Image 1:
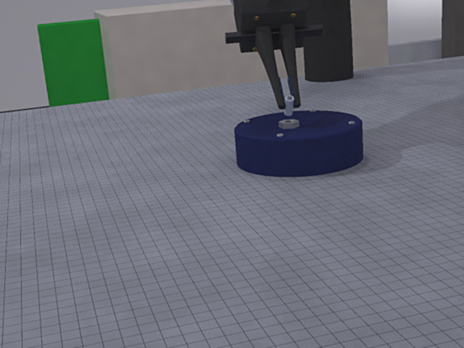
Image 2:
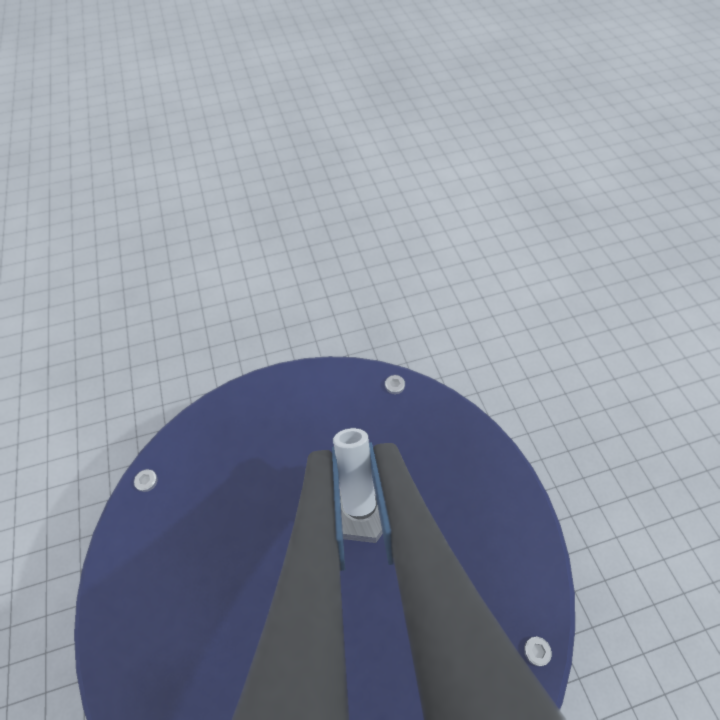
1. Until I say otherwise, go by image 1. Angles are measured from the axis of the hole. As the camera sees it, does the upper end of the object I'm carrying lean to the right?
Yes
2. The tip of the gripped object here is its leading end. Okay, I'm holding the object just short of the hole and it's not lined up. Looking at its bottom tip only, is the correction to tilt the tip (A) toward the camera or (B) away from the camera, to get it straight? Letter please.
A
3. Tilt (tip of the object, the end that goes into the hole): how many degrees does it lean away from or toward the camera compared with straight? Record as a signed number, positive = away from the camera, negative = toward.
33°
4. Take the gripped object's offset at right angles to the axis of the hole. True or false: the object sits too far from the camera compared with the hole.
True
